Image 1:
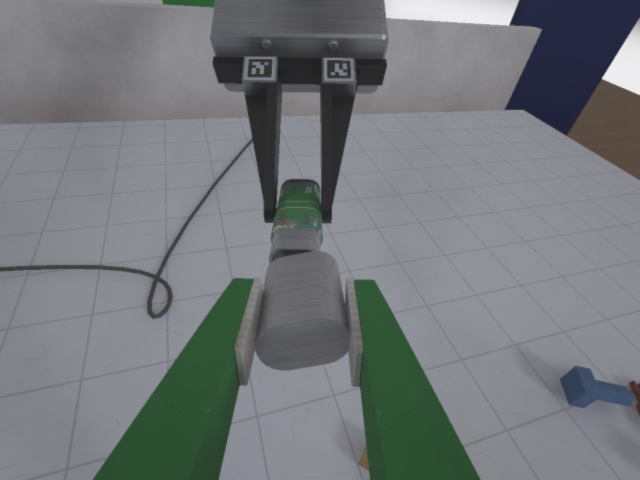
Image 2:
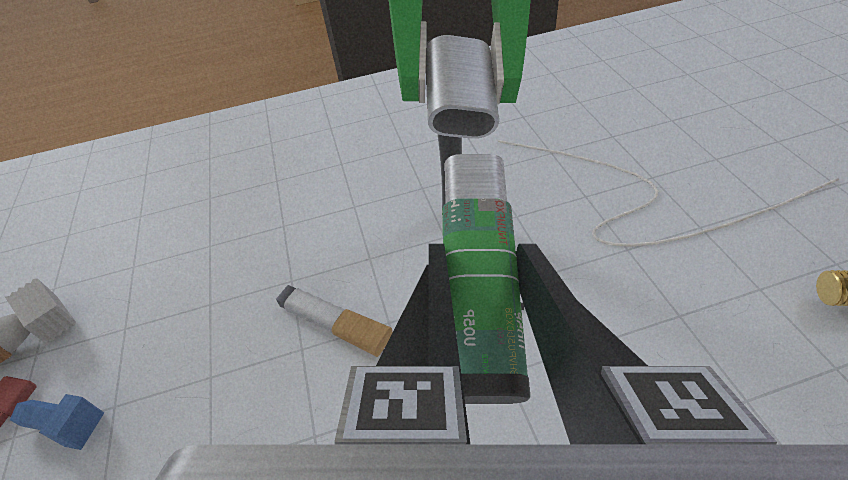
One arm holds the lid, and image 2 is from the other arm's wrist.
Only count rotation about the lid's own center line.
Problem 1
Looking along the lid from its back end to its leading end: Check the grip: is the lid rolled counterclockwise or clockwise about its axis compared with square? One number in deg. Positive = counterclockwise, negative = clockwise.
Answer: 11.2

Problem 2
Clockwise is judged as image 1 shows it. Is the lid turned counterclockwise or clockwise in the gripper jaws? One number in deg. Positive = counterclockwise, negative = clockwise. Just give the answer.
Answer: 11.2

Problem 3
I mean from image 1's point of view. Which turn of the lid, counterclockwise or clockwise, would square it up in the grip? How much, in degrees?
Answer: clockwise, 11.2°

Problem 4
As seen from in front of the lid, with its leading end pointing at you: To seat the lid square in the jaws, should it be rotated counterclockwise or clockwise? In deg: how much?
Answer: counterclockwise, 11.2°
